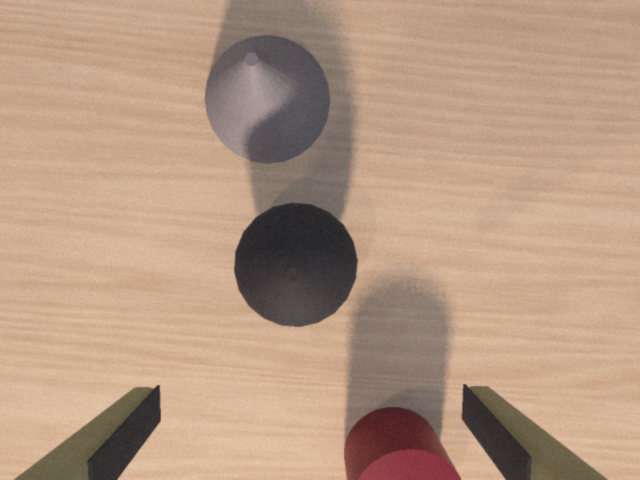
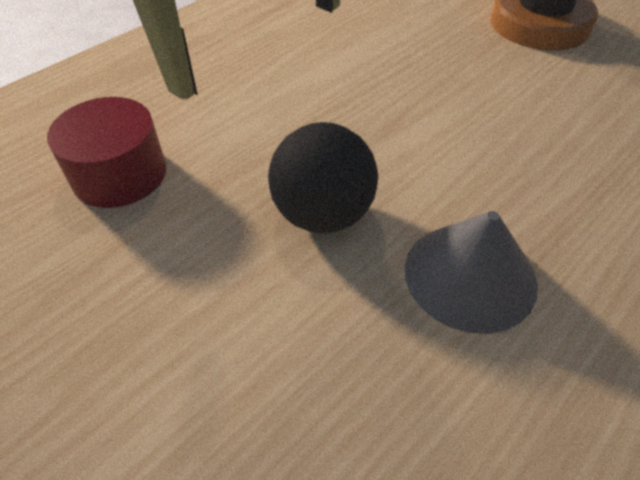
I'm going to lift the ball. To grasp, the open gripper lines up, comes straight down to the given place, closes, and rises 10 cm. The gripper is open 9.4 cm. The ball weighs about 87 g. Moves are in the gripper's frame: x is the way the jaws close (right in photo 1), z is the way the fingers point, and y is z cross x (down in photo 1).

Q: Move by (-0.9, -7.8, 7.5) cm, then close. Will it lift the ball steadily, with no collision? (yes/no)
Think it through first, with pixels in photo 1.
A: Open fingertips: (204, 177) and (385, 178)
Their height above the table: 3.5 cm
Way in: clear.
Between the pads: nothing. They close 0.7 cm to the side of it.
Answer: no
